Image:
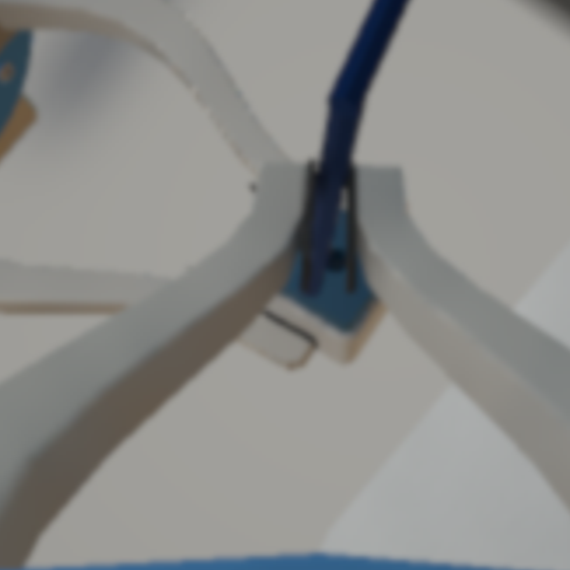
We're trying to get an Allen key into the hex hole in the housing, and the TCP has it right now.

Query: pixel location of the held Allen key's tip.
(309, 287)

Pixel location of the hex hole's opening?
(336, 260)

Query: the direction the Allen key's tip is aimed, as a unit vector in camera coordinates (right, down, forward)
[-0.12, 0.30, 0.95]

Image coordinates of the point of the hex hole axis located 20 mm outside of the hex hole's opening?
(337, 218)

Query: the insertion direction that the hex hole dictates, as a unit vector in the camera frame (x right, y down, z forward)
[-0.06, 0.35, 0.94]

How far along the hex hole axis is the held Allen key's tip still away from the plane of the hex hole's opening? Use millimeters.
10 mm

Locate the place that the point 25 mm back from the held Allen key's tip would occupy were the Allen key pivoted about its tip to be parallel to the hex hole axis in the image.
(308, 234)

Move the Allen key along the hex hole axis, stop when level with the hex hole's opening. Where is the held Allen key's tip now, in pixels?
(310, 305)

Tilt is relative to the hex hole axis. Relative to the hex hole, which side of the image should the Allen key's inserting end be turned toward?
Right

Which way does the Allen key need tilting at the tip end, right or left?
Right

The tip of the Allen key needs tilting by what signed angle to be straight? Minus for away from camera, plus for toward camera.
+2°

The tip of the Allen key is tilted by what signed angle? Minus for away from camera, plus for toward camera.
-2°

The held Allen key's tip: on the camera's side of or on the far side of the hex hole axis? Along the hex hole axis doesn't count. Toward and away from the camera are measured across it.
Camera's side

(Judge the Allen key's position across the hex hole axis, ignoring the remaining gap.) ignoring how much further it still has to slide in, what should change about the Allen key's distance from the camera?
make it farther

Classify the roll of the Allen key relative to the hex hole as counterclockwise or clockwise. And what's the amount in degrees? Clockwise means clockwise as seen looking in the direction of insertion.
Can't tell exactly from this view: somewhere between 15 degrees clockwise and 23 degrees counterclockwise. I'd look again from closer, or from another side.
